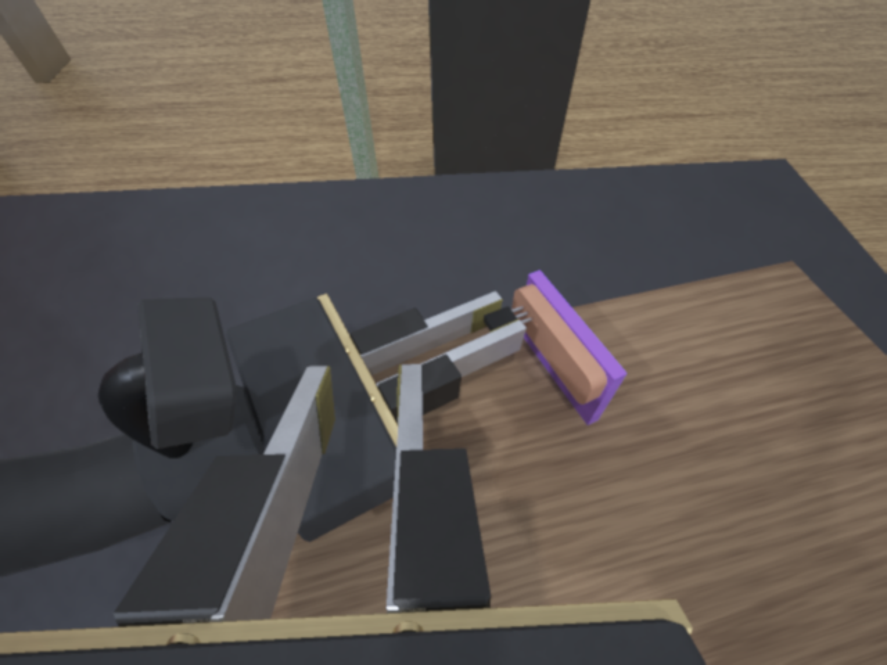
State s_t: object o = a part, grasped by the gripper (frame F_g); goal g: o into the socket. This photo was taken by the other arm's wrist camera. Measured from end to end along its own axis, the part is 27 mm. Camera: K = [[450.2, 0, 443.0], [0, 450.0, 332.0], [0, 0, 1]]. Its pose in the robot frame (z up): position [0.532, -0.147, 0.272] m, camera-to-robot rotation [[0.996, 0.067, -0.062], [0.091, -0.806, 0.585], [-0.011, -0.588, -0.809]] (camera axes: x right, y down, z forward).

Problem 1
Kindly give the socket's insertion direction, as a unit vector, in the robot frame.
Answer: [0.86, 0.52, 0.00]

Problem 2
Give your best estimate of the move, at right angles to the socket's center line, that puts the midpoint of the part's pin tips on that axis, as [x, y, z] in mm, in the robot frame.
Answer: [1.7, -2.9, -2.3]

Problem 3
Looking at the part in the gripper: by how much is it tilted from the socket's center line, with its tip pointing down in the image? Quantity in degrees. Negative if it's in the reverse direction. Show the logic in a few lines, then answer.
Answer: Tip at [527, 313]
20 mm back along its center line: [499, 323]
If it were straight, that would be at [499, 324]
The difference has a component of 0.6 px up in the image
At about 1.62 px/mm, that's 0.6 / 1.62 = 0.4 mm
Its tail end leans asin(0.4 / 20) = 1° that way, so its tip points down in the image
Answer: 1

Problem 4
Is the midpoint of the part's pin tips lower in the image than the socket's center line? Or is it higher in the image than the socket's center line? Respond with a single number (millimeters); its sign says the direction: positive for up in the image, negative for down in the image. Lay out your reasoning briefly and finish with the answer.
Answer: Tip at [527, 313], socket at [531, 318]
Gap along the axis ≈ 1.8 mm
Pushed straight in, it lands at [529, 312]
Its miss has a component of 6.5 px up in the image
Scale that way ≈ 1.59 px/mm
Offset = 6.5 / 1.59 = 4.1 mm
Answer: 4.1

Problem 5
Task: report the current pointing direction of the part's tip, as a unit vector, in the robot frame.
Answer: [0.86, 0.50, -0.01]
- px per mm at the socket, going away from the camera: 0.7
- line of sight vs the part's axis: 65°
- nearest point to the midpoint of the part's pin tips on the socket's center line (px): [529, 319]
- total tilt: 1°
